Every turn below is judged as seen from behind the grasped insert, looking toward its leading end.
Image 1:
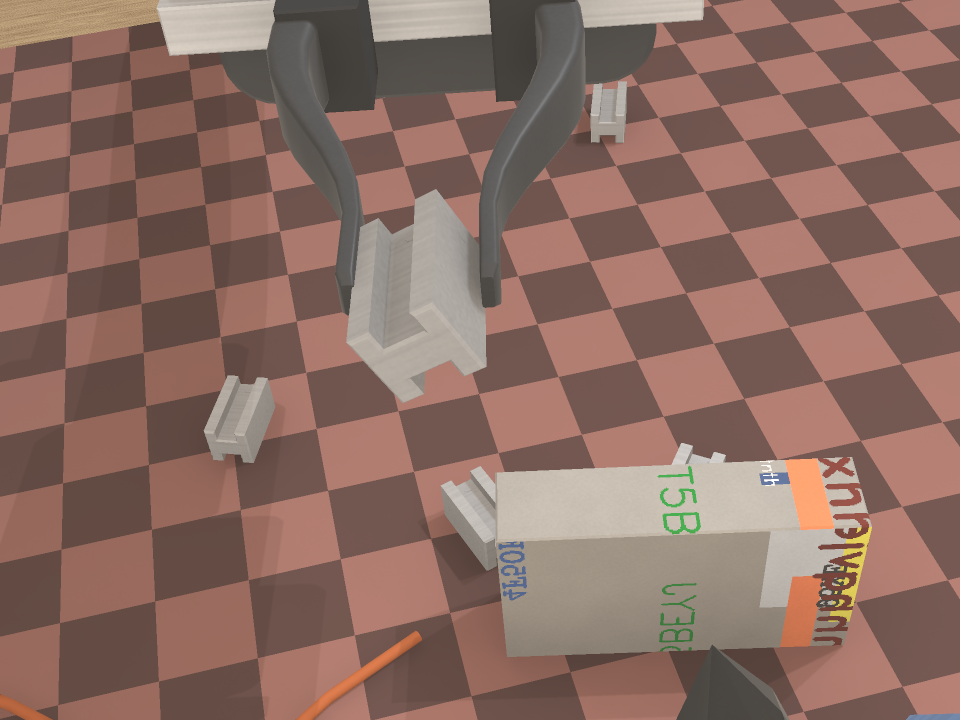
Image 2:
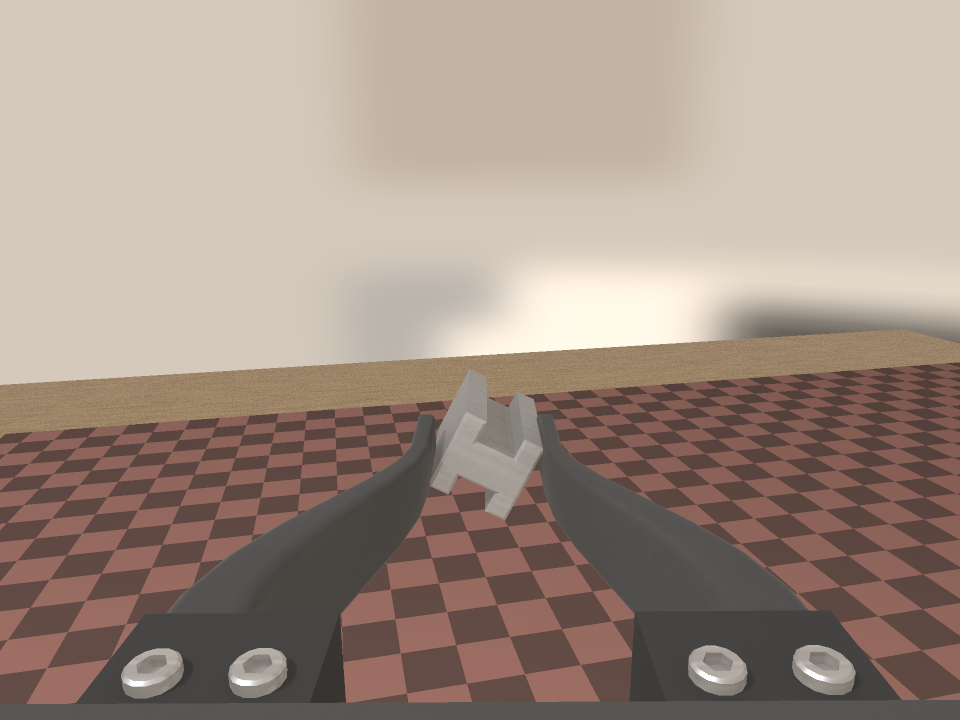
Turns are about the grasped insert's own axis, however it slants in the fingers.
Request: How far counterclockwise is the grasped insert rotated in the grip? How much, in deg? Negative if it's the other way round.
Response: -27
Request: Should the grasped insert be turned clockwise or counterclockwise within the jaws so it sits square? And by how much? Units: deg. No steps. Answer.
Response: 27 degrees counterclockwise
